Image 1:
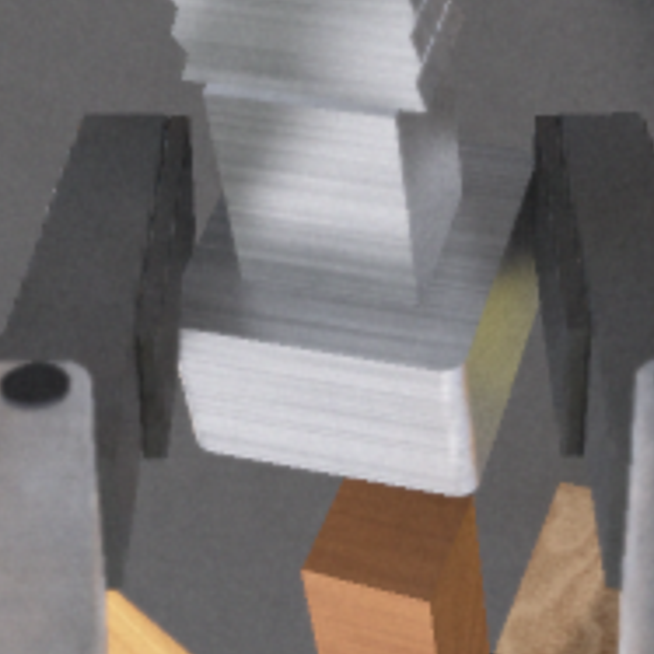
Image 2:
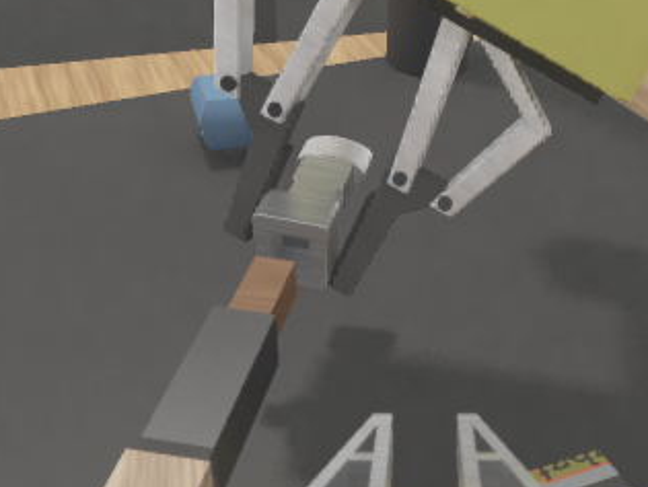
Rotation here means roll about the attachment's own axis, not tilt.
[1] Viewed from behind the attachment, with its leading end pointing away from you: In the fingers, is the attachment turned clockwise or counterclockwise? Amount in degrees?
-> clockwise, 17°

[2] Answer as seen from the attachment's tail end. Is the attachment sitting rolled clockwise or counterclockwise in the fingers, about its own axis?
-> clockwise

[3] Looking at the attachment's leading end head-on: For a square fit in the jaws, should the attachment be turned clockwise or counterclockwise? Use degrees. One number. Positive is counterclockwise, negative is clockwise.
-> -17
